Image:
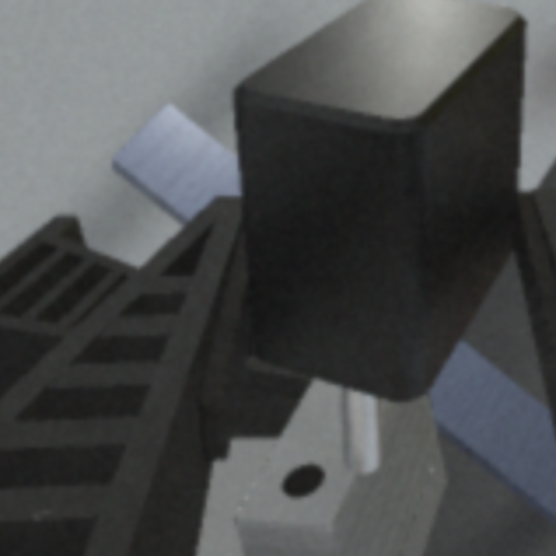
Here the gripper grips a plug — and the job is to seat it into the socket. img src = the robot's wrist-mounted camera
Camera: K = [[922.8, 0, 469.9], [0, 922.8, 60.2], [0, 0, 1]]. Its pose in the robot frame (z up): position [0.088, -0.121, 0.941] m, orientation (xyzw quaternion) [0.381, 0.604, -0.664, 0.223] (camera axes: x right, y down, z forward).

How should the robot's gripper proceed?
Swing the plug's rear end 9° left and 6° away from the camera, pivoting on its tip. Roll it 7° counterclockwise, as seen from its rear end. Shift the plug 8 mm left and 2 mm away from the camera. Then slide it straight in.

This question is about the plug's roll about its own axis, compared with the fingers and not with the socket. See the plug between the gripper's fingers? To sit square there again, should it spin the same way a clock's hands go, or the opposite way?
It should spin the opposite way to a clock's hands, by 26°.

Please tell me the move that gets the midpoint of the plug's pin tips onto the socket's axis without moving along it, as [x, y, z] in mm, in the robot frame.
[5.8, -2.2, 5.6]

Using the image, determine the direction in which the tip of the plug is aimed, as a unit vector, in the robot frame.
[0.62, -0.54, -0.57]

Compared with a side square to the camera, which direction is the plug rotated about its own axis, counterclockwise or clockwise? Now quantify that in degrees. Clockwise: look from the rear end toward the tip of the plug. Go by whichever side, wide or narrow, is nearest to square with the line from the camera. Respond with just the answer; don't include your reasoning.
26° clockwise
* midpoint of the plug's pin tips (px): (398,406)
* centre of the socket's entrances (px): (334,421)
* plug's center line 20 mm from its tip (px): (396,270)
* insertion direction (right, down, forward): [0.16, 0.93, 0.34]
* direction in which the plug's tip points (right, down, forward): [-0.02, 0.92, 0.39]
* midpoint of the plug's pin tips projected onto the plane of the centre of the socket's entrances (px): (399,413)
